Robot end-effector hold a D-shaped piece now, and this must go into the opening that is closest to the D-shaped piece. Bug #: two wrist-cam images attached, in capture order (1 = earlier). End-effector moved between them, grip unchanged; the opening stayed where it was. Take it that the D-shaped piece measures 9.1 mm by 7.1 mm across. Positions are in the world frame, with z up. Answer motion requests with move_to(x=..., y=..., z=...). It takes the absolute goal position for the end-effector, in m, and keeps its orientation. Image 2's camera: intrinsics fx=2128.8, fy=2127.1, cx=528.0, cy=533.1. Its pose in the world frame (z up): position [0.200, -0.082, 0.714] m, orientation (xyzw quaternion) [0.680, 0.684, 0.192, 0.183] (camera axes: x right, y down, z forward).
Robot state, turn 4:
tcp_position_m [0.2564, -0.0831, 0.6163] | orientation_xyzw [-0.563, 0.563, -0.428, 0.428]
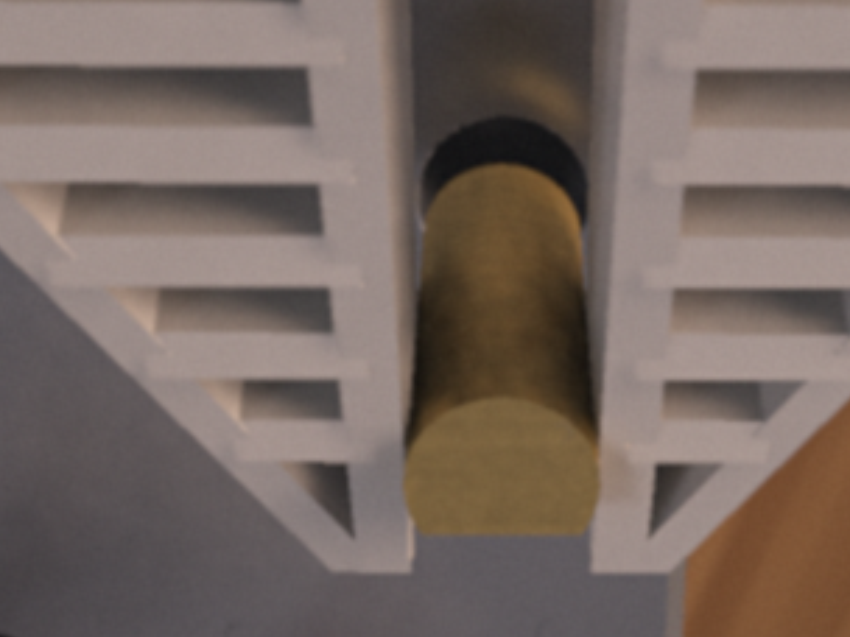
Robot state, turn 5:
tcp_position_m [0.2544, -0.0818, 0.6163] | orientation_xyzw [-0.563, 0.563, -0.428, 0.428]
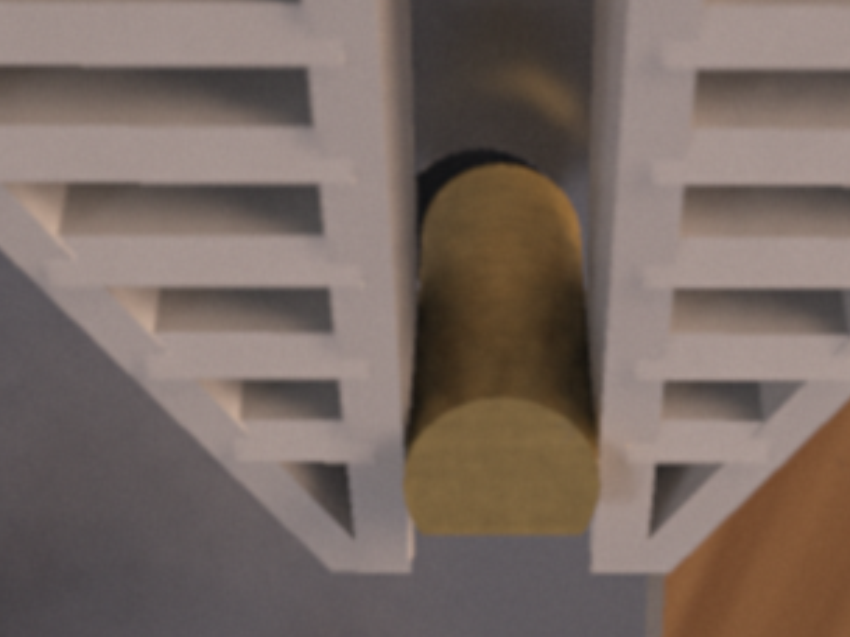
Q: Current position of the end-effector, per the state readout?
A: [0.2544, -0.0818, 0.6163]

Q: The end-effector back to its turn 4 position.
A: move_to(x=0.2564, y=-0.0831, z=0.6163)
